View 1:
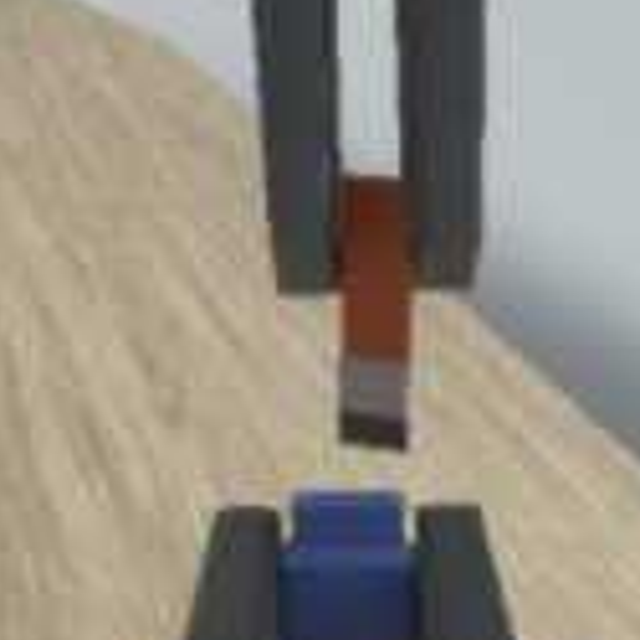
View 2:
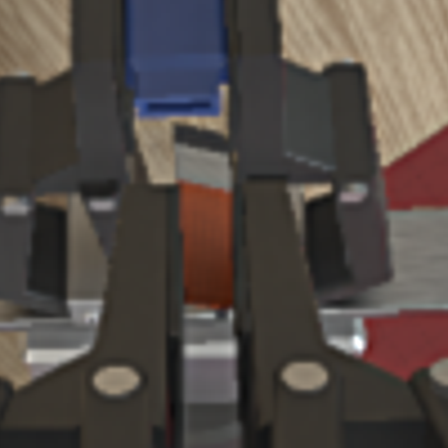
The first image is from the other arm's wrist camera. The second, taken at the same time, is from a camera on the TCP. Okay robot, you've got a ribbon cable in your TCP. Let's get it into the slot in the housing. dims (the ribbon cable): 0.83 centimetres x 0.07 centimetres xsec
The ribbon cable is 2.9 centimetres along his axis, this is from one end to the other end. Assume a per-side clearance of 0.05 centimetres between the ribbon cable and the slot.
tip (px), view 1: (372, 448)
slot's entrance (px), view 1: (347, 496)
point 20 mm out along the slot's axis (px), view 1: (344, 316)
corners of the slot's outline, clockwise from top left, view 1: (304, 495), (389, 493), (389, 498), (304, 499)
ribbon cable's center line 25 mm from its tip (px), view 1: (378, 218)
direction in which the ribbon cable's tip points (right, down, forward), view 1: [-0.02, 0.95, 0.31]
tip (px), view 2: (199, 128)
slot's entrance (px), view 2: (178, 107)
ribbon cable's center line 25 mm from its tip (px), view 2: (211, 279)
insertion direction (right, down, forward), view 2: [-0.03, -0.82, 0.57]
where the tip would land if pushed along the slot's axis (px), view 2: (197, 100)
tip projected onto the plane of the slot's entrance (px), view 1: (373, 492)

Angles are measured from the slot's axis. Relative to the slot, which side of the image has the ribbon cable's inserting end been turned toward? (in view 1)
Left

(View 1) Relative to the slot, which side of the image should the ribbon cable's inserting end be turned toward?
Right

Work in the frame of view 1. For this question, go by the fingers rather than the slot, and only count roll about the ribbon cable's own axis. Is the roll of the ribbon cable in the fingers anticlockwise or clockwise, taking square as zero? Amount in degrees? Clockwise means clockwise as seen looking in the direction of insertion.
Hard to tell from this view: probably between 40° clockwise and 10° clockwise. I'd look again from closer, or from another side.

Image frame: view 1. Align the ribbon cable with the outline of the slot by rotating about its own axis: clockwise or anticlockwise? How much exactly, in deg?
Hard to tell from this view: somewhere between 2° anticlockwise and 32° anticlockwise. A closer look or another angle would help.

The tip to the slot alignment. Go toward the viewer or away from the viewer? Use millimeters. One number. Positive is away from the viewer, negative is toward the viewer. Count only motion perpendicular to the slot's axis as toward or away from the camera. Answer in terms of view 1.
-1

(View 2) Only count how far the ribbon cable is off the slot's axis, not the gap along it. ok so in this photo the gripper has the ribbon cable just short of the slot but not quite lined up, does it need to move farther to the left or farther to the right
farther to the left

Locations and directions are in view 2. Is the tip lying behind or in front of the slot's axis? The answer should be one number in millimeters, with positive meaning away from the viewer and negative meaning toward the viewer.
-1
